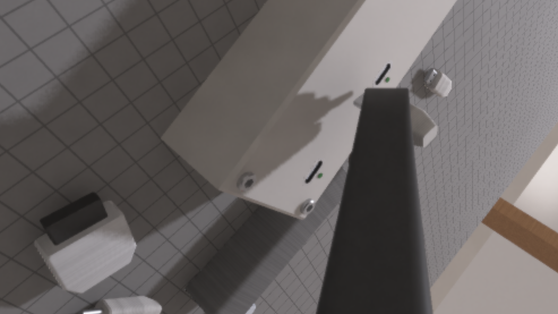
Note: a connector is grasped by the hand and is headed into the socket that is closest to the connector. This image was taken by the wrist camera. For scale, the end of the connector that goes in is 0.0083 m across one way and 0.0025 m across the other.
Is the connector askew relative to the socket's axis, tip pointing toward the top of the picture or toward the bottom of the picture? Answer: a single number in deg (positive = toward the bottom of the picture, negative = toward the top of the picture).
+1
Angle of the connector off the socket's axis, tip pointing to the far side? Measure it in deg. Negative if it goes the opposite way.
0
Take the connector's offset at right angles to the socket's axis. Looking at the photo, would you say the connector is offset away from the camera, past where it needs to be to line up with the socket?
No
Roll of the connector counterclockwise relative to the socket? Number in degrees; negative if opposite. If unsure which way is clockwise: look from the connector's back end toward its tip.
-29
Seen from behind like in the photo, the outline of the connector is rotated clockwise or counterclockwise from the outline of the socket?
clockwise
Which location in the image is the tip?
(361, 97)
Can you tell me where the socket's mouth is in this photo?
(382, 74)
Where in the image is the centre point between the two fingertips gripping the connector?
(387, 107)
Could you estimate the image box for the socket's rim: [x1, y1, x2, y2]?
[375, 63, 390, 85]
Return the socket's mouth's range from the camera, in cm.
17.1 cm
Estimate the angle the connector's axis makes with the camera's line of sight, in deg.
57°
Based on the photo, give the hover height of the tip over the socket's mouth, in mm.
3 mm
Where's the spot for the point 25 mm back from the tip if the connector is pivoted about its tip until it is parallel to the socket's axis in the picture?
(420, 132)
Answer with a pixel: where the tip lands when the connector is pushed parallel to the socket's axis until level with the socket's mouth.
(355, 93)
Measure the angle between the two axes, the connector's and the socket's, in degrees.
1°
